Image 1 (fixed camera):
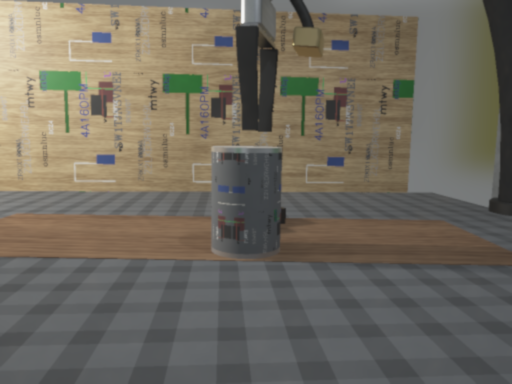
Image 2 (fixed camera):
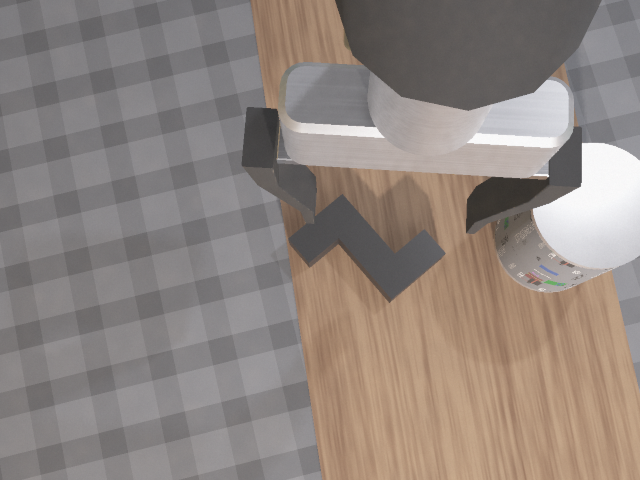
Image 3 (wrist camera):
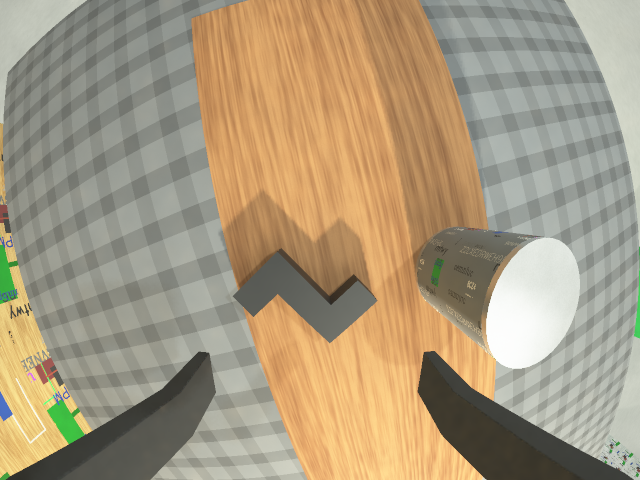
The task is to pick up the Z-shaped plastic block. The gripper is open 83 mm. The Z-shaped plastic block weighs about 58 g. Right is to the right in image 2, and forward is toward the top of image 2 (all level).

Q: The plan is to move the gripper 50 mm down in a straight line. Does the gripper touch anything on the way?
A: No
